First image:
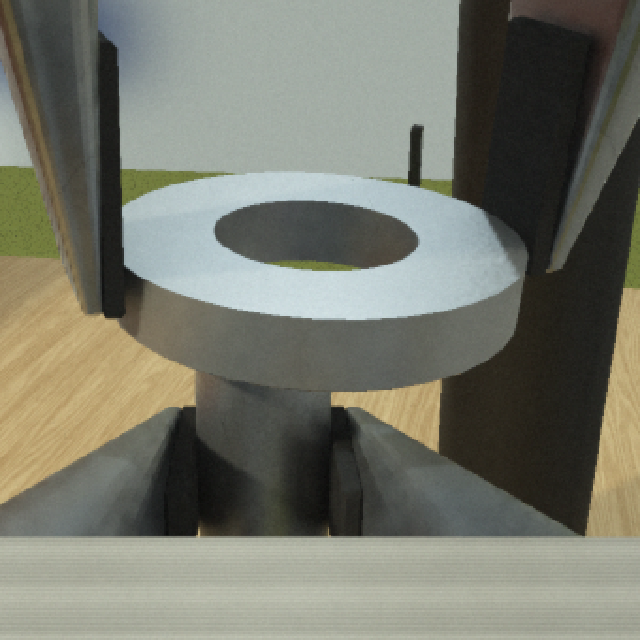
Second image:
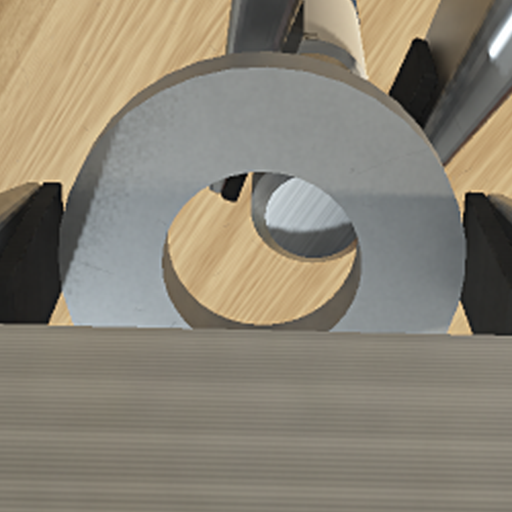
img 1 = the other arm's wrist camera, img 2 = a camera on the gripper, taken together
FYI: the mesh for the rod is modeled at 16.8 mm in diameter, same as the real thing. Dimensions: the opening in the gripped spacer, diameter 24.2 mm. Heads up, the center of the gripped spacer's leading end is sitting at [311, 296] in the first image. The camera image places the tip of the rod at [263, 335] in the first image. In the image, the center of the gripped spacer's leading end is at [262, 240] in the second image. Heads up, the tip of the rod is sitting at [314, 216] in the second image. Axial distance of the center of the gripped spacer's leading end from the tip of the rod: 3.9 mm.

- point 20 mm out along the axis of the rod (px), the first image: [262, 166]
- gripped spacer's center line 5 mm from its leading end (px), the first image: [314, 258]
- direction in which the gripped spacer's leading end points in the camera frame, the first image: [-0.04, 0.87, 0.50]
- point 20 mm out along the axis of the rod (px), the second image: [318, 305]
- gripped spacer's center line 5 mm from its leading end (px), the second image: [262, 255]
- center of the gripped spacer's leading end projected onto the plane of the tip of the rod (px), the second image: [263, 224]
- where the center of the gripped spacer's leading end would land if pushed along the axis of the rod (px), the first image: [311, 327]

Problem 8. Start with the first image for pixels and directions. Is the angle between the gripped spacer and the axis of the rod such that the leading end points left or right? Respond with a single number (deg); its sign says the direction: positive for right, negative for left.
-2.6

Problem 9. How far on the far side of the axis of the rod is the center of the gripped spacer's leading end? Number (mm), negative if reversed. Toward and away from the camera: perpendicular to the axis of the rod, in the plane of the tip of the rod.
4

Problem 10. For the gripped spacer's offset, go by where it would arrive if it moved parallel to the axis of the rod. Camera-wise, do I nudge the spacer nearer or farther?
nearer

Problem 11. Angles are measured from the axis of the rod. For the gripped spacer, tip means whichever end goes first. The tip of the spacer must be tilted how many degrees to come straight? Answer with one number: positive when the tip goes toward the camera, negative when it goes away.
+8.6°

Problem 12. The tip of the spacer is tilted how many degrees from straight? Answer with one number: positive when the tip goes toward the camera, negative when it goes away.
-8.6°
